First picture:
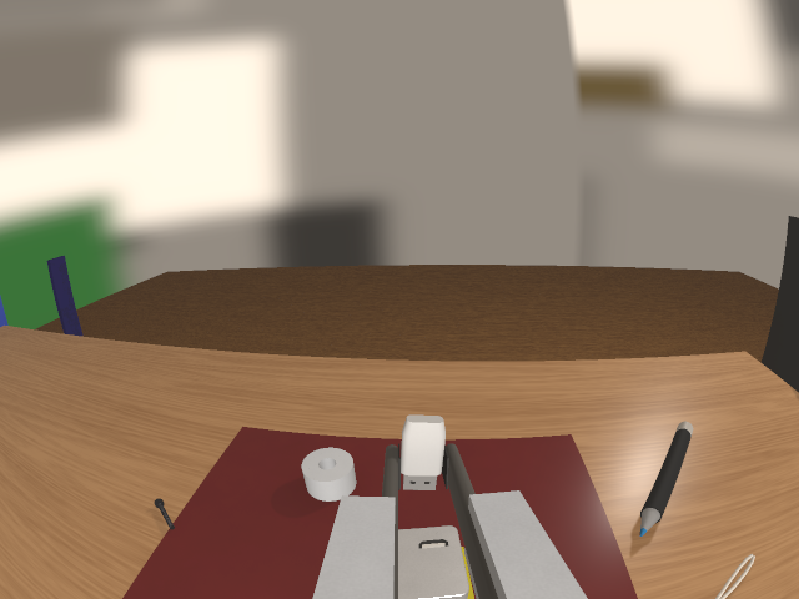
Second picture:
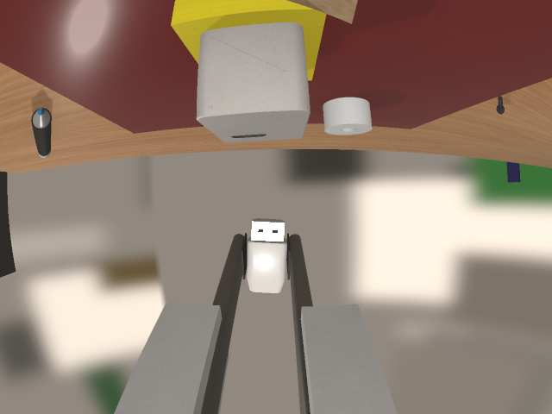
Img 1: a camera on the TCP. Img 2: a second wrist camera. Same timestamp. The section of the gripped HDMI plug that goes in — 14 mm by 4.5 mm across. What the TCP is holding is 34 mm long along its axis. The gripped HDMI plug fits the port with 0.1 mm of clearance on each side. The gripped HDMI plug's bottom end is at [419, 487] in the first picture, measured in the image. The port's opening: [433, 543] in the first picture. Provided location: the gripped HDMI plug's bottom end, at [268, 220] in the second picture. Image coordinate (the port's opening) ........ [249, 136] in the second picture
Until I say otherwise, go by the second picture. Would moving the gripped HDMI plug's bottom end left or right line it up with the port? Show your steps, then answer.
Tip at [268, 220], port at [249, 136]
Gap along the axis ≈ 35.5 mm
Pushed straight in, it lands at [265, 138]
Its miss has a component of 16.1 px right
Scale that way ≈ 2.36 px/mm
Offset = 16.1 / 2.36 = 6.8 mm
So: left

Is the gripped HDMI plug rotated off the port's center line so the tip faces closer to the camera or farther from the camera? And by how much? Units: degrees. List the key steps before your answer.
If it were straight, the gripped HDMI plug would be seen about 96° from end-on
It's seen about 106° from end-on
Its tail end leans 106 - 96 = 10° farther from the camera, so its tip points closer to the camera
So: closer, 10 degrees

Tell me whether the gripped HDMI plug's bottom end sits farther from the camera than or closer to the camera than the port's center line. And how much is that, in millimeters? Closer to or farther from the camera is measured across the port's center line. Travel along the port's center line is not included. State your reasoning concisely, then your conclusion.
The second picture: tip at [268, 220], port at [249, 136]
The first picture: tip at [419, 487], port at [433, 543]
Let g be the gap along the axis, d the offset away from the second picture's camera, and s the offset to the right in the second picture
s ≈ 6.8 mm
In the second picture it looks 35.9 mm out along the axis: 0.97 g + 0.22 d - 0.01 s = 35.9
In the first picture it looks 25.3 mm out along the axis: 0.58 g + 0.82 d - 0.02 s = 25.3
Solving: g = 35.8 mm, d = 5.7 mm
So: farther, 5.7 mm

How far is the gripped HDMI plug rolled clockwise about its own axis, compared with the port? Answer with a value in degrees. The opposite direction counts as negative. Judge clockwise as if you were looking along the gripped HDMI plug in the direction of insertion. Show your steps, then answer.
Across its tip, its midline runs from [252, 219] to [284, 220]
Matched to the port, that would run from [252, 219] to [284, 221]
So it's rolled about 2° clockwise
So: 2
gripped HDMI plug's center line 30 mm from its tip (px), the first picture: [424, 428]
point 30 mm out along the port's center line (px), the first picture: [434, 505]
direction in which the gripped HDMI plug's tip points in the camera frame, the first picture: [-0.05, 0.99, 0.12]
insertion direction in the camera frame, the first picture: [0.04, 0.95, 0.30]
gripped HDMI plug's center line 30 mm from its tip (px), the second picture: [265, 280]
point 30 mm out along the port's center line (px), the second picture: [251, 209]
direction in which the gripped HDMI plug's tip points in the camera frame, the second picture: [0.05, -0.97, -0.23]
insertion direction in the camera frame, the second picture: [-0.04, -1.00, -0.05]
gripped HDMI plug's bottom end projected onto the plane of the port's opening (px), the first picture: [419, 534]
